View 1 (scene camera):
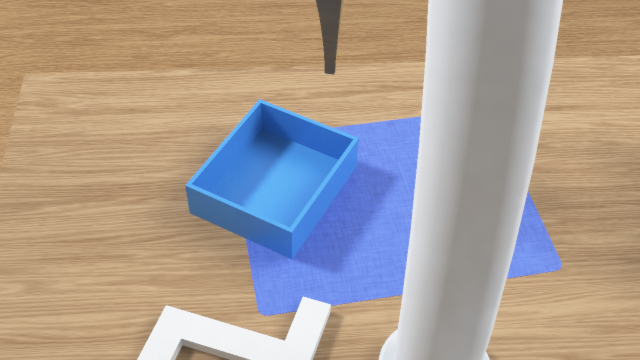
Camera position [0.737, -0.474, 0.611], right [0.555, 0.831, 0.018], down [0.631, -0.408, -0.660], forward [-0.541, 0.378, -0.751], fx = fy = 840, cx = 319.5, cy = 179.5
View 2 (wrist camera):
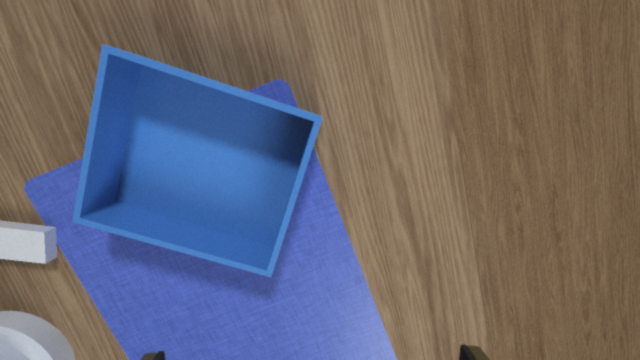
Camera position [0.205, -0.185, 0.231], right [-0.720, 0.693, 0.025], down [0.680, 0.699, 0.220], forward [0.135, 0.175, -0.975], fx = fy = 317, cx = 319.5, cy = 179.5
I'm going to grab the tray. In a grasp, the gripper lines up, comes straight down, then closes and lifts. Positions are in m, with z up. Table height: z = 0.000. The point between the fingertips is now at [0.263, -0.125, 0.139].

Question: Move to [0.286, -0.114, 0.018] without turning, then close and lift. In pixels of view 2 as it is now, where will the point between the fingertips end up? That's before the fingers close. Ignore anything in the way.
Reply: [300, 260]

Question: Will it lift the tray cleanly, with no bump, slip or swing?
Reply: No.
